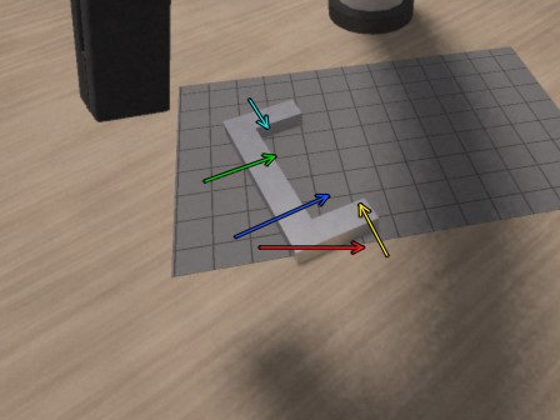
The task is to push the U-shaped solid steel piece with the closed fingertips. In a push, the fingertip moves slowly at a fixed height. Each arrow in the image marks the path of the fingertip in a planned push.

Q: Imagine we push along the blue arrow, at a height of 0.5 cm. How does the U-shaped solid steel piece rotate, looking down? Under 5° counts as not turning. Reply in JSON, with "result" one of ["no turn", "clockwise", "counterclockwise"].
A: {"result": "counterclockwise"}
